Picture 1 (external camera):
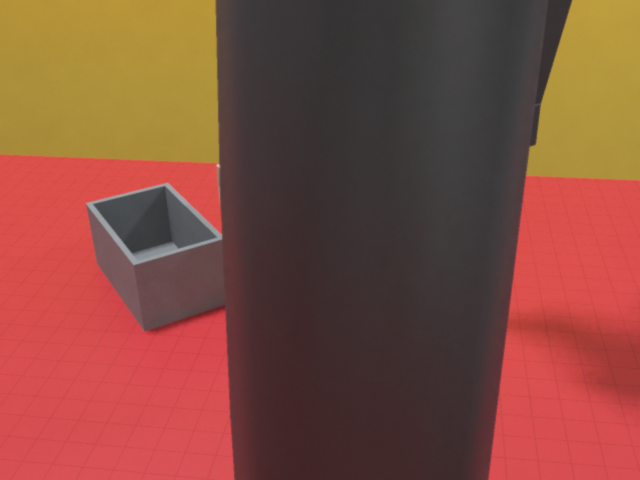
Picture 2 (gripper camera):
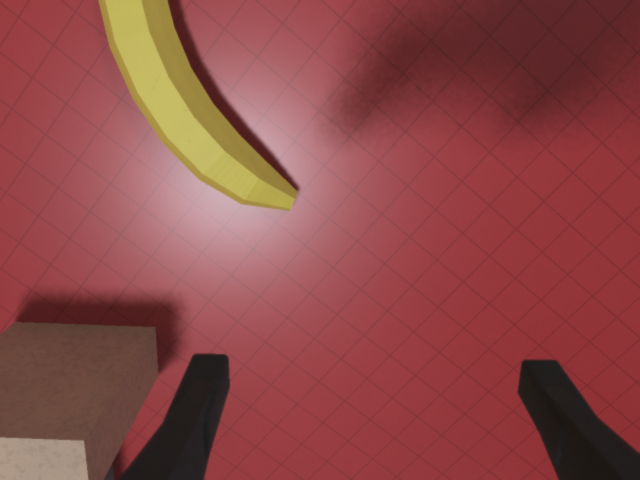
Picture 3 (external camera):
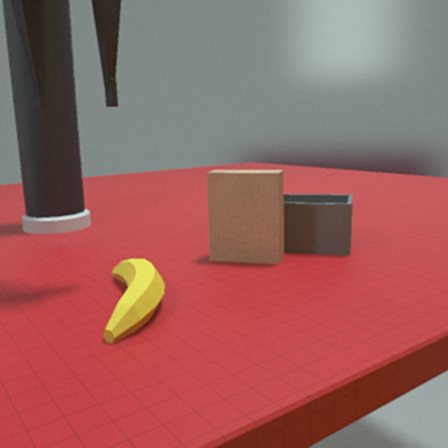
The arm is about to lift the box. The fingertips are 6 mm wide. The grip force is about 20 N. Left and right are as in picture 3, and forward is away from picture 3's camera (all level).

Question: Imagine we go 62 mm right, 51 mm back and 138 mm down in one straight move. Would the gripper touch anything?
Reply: No.
